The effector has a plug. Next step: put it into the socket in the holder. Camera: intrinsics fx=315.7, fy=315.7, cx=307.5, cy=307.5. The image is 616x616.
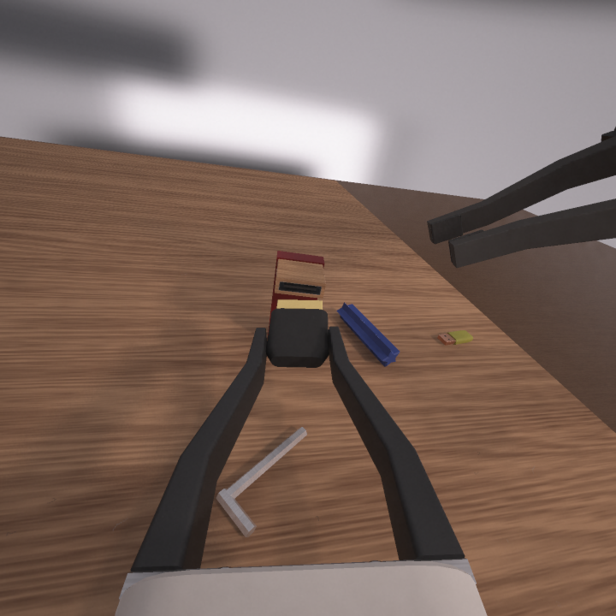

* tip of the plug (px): [300, 303]
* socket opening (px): [300, 288]
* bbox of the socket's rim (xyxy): [278, 281, 321, 294]
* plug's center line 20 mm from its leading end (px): [298, 326]
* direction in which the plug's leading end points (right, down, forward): [0.02, -0.68, 0.73]
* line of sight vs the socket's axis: 30°
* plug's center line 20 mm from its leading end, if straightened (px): [300, 322]
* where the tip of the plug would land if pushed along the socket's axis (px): [299, 289]

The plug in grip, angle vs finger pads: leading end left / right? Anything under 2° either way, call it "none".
right

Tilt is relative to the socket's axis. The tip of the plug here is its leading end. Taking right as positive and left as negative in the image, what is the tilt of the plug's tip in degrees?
3°

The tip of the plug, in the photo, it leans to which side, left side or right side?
right

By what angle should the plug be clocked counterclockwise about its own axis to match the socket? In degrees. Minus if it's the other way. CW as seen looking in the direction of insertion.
-9

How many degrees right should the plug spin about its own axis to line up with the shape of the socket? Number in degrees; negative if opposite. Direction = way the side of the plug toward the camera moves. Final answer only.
9

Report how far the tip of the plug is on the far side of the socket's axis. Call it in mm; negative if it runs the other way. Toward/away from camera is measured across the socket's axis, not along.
0.8

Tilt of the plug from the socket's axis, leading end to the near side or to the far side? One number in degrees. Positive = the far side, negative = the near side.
-9

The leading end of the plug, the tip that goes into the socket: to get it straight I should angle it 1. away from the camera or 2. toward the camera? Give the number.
1
